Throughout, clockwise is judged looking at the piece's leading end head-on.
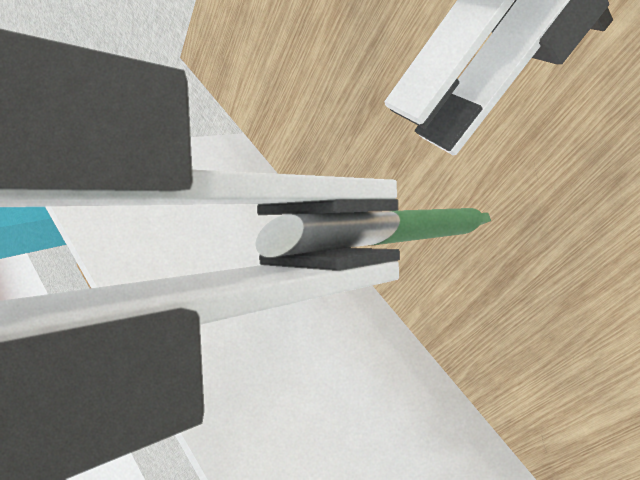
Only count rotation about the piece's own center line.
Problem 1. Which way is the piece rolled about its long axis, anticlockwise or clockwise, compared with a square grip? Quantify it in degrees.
19.5° clockwise
